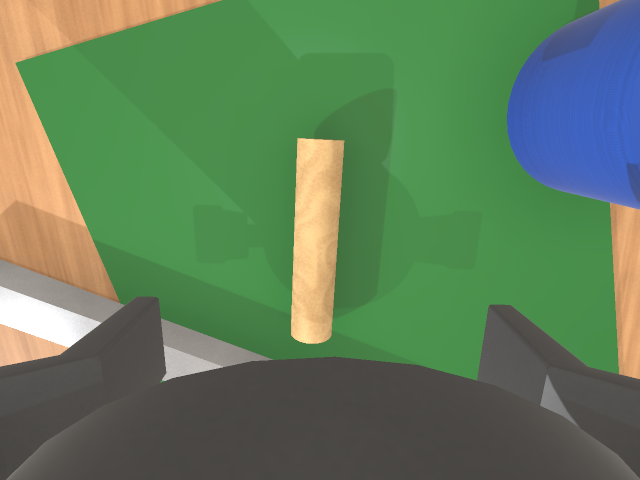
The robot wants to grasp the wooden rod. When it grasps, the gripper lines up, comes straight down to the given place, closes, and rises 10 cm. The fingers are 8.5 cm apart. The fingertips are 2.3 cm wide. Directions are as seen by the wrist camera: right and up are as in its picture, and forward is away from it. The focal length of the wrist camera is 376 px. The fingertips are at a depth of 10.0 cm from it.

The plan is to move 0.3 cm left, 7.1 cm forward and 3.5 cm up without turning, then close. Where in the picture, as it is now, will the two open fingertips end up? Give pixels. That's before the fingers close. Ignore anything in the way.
(220, 219) and (408, 223)

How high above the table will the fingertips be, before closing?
2.4 cm

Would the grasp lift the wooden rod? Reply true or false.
false
